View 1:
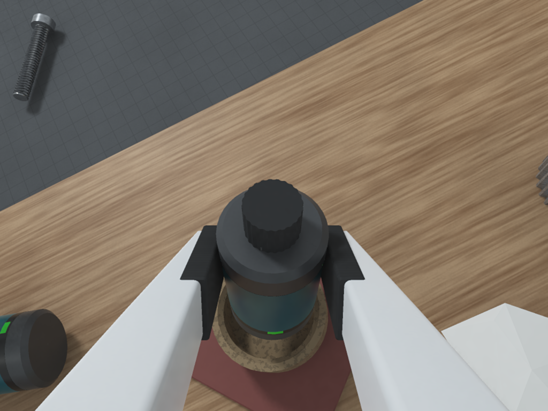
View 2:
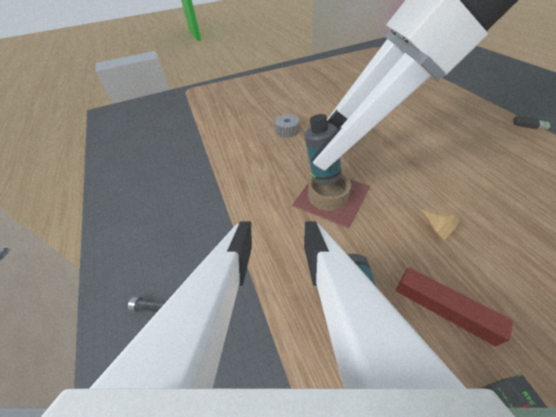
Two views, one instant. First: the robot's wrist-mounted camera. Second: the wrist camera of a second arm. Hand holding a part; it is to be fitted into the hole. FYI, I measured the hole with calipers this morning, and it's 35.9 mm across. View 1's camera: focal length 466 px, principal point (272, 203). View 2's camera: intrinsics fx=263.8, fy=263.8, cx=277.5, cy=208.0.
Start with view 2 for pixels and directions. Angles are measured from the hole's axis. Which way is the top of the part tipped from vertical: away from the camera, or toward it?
away
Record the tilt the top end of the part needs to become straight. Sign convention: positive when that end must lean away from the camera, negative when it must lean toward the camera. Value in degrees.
-6.6°
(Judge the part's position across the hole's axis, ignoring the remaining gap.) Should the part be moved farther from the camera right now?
No
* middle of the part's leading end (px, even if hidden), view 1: (272, 299)
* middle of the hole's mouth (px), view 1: (267, 309)
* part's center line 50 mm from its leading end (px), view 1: (272, 236)
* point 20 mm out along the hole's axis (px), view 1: (258, 301)
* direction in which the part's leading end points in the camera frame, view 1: [0.00, 0.54, 0.84]
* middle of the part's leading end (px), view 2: (327, 177)
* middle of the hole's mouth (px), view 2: (329, 183)
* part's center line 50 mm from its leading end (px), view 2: (320, 134)
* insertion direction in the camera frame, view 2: [0.06, 0.65, 0.76]
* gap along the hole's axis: 6.2 mm
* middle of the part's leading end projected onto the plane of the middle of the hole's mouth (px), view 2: (326, 181)
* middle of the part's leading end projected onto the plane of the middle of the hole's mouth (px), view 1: (274, 302)
